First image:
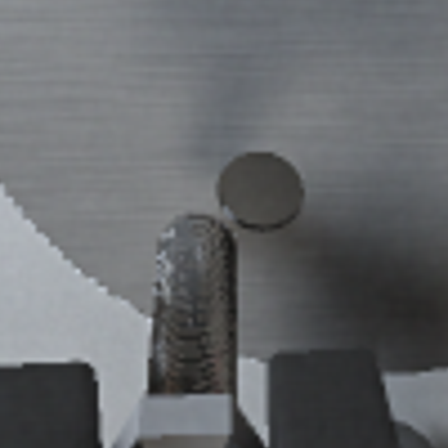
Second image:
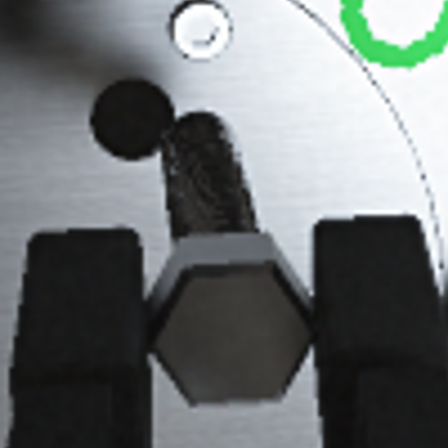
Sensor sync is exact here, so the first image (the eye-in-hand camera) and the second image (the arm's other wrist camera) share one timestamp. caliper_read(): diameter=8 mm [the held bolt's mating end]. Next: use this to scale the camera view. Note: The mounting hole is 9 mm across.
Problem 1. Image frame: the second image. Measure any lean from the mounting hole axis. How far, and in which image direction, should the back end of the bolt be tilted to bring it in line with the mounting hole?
4° to the right
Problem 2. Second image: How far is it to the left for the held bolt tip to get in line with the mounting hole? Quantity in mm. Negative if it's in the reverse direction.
5.3
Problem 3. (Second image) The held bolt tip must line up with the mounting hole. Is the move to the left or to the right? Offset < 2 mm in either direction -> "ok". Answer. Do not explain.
Left
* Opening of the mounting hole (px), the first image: (260, 192)
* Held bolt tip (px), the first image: (197, 247)
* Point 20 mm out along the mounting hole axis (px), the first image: (245, 280)
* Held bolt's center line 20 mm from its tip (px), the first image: (193, 343)
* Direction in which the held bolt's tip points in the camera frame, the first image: [-0.02, -0.57, 0.82]
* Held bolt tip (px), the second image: (199, 146)
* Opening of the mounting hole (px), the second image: (133, 120)
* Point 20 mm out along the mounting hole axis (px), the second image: (155, 182)
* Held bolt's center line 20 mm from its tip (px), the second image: (211, 217)
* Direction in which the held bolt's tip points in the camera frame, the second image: [-0.11, -0.45, 0.88]
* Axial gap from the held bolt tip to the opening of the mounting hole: 12.0 mm
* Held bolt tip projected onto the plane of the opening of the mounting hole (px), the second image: (183, 111)
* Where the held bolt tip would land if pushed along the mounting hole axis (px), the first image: (209, 196)
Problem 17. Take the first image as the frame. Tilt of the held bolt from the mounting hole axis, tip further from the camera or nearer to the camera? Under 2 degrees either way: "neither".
neither
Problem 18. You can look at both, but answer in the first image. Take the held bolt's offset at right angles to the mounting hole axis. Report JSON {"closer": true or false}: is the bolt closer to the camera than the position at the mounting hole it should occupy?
{"closer": false}
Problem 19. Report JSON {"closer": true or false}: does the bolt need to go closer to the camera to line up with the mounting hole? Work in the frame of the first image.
{"closer": true}
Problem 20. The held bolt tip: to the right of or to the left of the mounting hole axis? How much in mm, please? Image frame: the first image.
5.2 mm left
